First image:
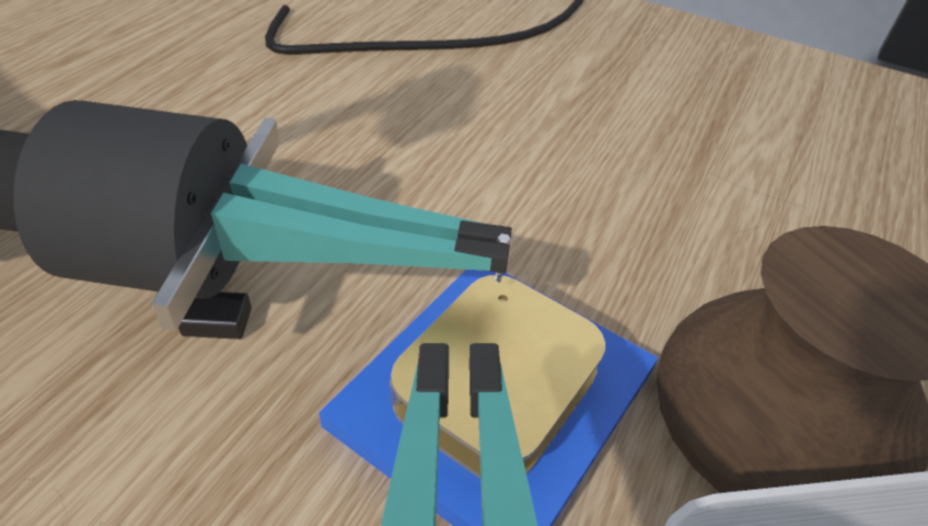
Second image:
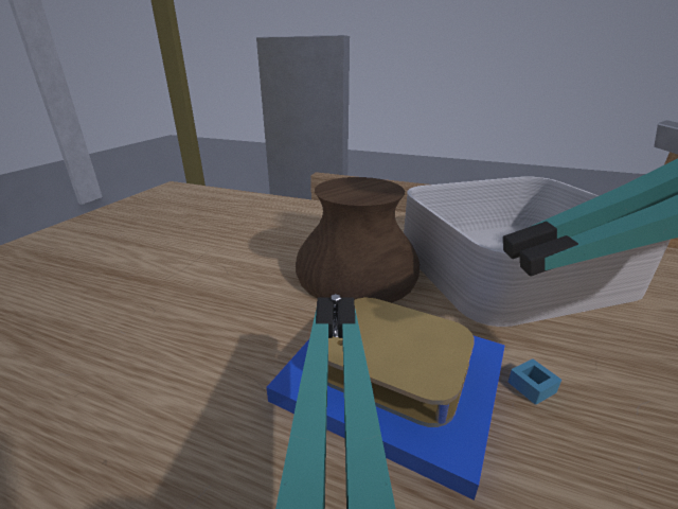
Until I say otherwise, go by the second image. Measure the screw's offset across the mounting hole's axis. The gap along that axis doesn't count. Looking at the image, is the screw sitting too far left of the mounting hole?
Yes

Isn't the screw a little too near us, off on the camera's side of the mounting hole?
Yes

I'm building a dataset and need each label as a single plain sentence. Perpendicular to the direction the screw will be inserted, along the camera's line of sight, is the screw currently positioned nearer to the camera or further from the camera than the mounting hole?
It is positioned nearer to the camera.

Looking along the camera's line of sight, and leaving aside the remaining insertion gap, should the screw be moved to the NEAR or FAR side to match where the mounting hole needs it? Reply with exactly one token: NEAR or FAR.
FAR
